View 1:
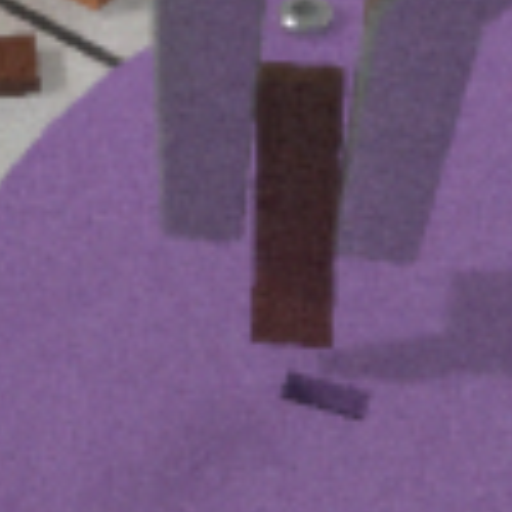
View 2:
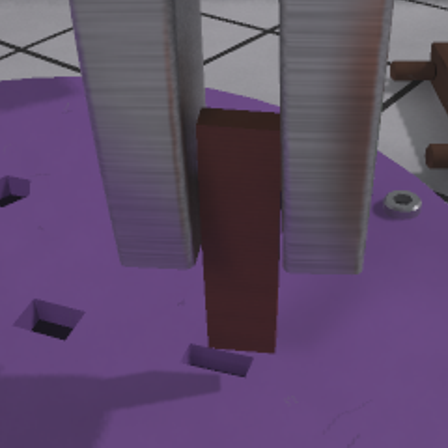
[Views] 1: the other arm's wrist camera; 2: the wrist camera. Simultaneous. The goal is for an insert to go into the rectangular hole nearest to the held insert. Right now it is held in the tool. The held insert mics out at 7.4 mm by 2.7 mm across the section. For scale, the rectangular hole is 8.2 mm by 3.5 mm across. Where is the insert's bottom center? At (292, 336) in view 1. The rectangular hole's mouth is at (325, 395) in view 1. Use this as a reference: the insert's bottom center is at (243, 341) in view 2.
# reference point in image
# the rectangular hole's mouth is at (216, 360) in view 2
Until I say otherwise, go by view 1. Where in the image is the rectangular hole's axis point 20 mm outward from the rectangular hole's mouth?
(341, 250)

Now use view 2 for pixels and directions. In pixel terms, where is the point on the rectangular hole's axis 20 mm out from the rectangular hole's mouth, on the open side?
(205, 222)

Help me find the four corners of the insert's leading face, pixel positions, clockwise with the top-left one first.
(211, 329), (277, 335), (275, 353), (208, 348)

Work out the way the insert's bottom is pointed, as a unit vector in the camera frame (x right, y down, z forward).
[-0.08, 0.80, 0.60]

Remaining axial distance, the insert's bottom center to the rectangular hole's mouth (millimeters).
5 mm

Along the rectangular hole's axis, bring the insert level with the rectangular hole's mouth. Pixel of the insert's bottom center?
(245, 374)

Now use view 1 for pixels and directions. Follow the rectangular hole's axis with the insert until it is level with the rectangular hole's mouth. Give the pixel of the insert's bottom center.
(288, 373)

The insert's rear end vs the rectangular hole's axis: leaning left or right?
Left

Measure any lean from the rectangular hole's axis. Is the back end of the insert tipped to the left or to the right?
left

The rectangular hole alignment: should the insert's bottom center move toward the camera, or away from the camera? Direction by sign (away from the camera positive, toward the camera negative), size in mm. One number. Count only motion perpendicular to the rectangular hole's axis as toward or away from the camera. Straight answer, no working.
-2

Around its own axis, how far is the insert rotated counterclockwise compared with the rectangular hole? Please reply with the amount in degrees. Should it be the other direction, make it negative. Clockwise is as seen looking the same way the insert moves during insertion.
12

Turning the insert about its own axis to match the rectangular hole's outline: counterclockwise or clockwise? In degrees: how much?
Clockwise, 12°

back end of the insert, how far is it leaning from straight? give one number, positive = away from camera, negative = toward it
+7°

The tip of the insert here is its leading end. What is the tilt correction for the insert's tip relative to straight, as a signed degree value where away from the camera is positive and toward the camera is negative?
+7°

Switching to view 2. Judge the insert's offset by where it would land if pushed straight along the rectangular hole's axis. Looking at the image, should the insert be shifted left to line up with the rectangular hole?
Yes

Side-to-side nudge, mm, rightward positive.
-3 mm
